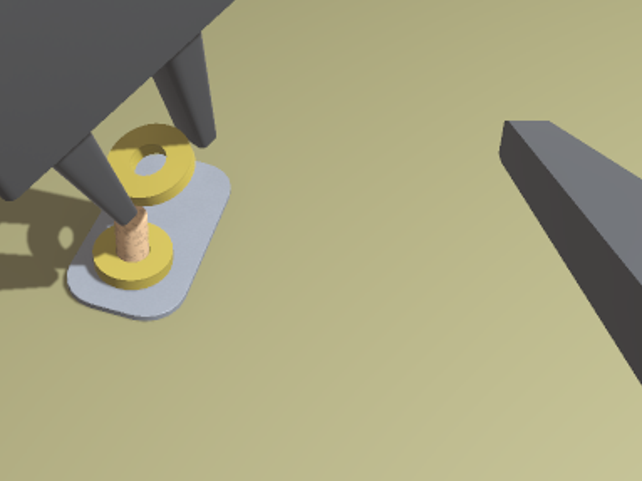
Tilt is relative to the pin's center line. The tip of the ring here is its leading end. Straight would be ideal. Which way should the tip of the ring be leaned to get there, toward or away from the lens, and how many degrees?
Toward the lens, 12°

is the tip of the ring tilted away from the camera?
yes

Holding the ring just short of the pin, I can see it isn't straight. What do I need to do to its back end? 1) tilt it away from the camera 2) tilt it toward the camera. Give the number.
1

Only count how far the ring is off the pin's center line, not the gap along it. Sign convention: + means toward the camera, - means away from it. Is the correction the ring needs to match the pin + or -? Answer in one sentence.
The correction is -.

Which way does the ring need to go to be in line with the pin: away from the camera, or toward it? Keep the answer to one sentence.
It needs to go away from the camera.

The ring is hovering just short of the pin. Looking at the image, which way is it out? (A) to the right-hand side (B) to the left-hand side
A

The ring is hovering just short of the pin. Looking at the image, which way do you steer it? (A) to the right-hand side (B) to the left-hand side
B

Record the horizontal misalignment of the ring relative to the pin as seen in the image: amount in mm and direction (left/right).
6.9 mm right

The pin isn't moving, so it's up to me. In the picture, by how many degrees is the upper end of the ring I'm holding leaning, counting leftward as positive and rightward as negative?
16°

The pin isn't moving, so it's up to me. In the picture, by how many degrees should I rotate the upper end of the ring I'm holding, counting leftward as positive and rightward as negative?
-16°
